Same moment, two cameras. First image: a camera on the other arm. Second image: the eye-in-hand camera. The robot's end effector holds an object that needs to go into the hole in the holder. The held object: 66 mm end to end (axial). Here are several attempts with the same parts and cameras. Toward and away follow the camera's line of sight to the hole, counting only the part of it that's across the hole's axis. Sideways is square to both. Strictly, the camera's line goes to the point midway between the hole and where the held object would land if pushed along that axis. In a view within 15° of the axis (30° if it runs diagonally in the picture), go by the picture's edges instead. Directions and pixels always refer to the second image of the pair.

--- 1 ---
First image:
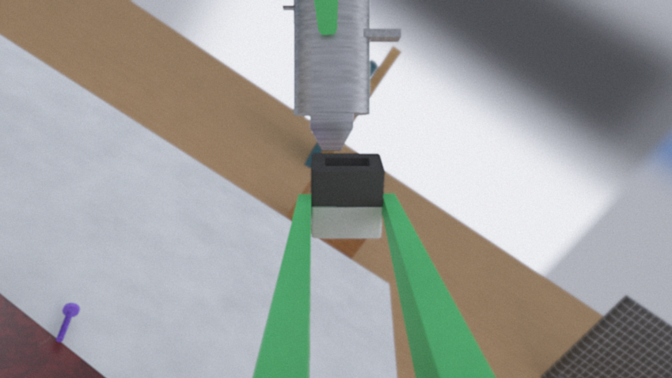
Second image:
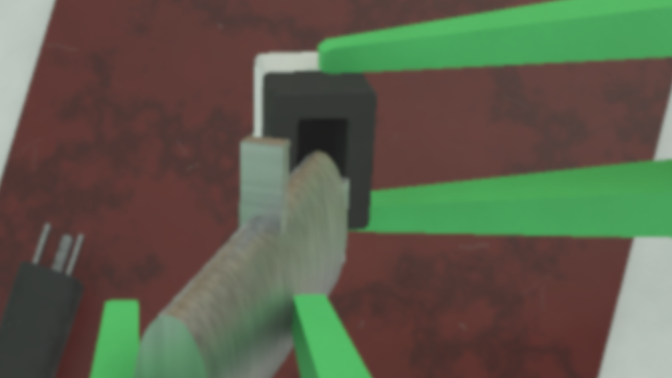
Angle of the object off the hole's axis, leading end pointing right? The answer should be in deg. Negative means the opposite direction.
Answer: 23

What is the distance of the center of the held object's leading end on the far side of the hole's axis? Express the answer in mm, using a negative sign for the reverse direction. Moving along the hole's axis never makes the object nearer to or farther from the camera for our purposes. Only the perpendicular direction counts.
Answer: 5.2

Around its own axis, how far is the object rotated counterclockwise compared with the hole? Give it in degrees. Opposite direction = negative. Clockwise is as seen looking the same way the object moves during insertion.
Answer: 0

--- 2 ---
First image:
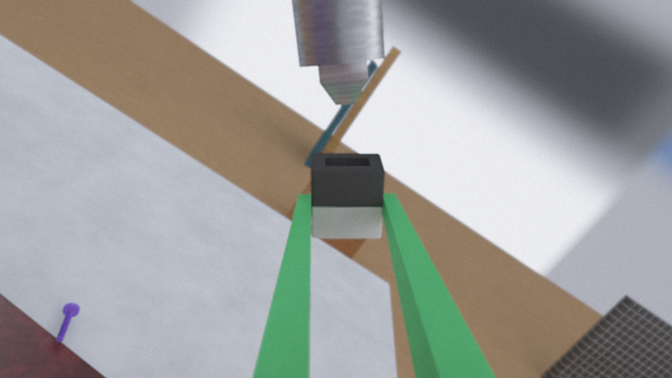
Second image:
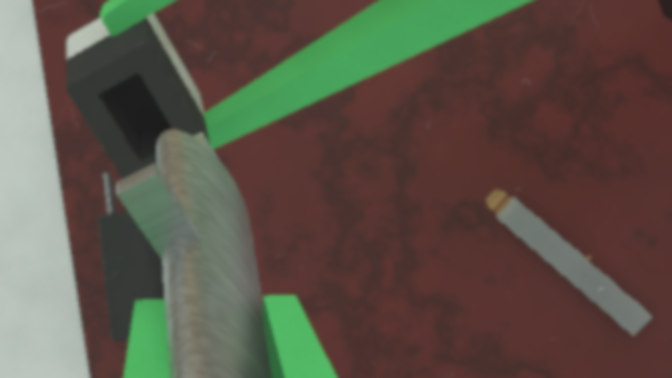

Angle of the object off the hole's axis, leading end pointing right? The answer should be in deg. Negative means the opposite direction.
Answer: 2

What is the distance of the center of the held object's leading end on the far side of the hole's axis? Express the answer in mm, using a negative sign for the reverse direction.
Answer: -2.1

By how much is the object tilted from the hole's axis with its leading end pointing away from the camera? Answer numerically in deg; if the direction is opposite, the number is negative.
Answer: -7

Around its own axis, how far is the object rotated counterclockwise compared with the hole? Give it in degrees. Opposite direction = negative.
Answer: 0
